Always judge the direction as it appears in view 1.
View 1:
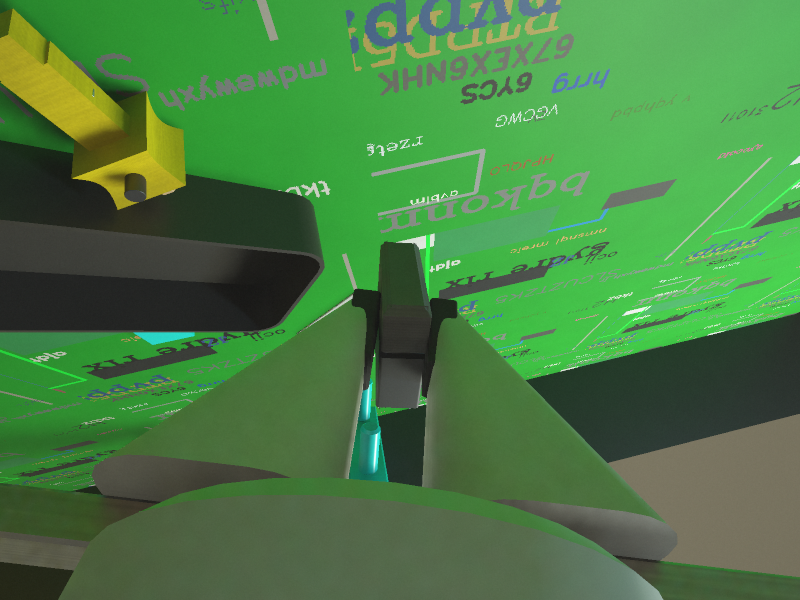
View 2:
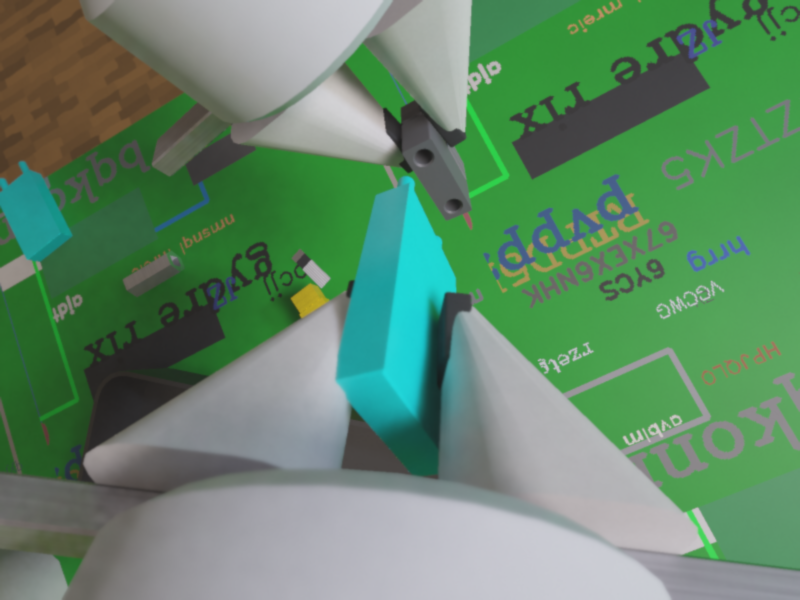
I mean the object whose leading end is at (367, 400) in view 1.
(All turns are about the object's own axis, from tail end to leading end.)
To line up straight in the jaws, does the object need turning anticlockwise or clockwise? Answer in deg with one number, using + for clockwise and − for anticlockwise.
-30
